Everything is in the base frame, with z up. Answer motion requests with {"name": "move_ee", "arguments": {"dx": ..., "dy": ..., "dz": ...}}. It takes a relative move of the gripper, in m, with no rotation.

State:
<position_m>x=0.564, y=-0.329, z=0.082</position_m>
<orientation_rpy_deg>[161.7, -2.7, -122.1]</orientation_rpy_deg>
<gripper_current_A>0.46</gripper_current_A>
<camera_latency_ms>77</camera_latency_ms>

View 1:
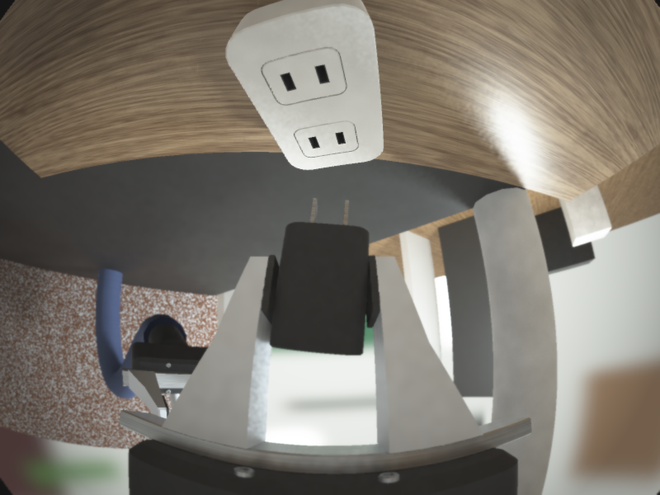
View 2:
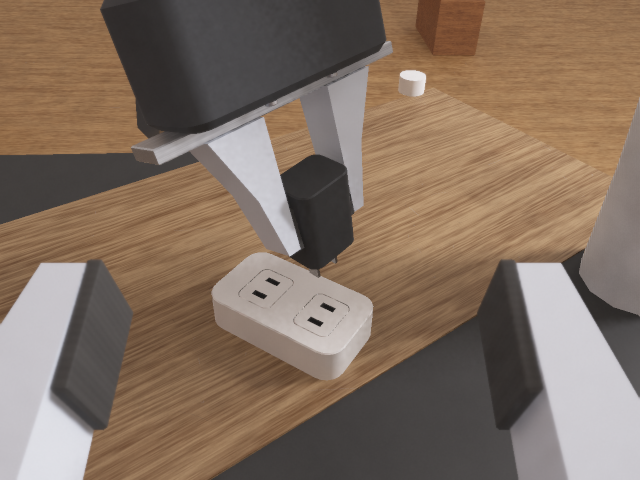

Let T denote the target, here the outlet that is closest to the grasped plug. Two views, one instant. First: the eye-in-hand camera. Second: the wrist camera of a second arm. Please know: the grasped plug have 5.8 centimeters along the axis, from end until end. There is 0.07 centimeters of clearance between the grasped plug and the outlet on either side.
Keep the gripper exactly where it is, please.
{"name": "move_ee", "arguments": {"dx": 0.000, "dy": 0.000, "dz": 0.000}}

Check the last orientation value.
[161.7, -2.7, -122.1]
